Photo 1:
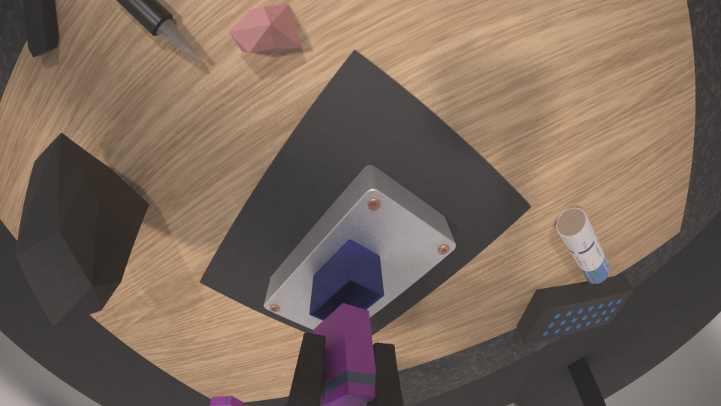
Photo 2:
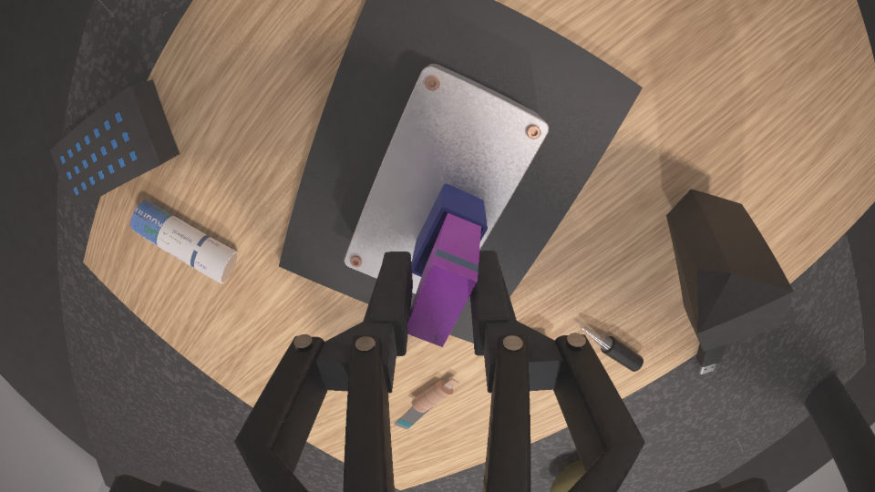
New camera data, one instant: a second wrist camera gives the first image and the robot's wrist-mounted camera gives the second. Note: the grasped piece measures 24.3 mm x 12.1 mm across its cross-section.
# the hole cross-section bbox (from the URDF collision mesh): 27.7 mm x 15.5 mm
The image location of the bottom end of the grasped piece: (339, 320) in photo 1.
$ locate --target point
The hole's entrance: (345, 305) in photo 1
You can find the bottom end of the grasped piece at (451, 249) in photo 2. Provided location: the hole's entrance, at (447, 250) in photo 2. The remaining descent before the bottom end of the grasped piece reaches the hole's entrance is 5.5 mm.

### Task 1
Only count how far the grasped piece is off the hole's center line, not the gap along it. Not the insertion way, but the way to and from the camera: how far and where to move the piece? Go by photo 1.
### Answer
3.3 mm closer to the camera
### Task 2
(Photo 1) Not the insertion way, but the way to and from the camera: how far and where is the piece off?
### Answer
3.3 mm too far from the camera
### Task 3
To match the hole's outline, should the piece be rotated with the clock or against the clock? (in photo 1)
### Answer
with
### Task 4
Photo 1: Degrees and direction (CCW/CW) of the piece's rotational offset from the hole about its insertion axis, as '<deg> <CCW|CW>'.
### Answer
4 CCW
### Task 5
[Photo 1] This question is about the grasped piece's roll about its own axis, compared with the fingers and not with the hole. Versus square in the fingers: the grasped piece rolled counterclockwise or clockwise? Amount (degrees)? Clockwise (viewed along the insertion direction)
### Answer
22 degrees clockwise
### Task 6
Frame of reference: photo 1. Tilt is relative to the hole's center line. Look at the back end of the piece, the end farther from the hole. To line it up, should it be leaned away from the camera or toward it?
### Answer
Toward it
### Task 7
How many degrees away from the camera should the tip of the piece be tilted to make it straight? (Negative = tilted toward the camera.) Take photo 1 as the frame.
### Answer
6°
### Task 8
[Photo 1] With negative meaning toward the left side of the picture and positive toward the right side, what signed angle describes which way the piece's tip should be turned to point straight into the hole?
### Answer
+3°
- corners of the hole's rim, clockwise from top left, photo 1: (312, 313), (350, 279), (381, 295), (341, 326)
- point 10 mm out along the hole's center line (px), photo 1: (345, 324)
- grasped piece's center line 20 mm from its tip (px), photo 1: (342, 364)
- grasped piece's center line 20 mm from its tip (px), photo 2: (444, 278)
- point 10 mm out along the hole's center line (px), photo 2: (446, 265)
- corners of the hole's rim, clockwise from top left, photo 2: (444, 210), (483, 228), (450, 285), (413, 270)
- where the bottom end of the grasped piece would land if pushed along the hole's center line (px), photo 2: (451, 241)
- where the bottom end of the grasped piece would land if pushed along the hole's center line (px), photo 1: (340, 309)
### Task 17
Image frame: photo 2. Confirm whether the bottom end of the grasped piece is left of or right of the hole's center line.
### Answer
right
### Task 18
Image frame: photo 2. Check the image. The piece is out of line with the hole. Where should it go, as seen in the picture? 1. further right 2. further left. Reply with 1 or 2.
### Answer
2
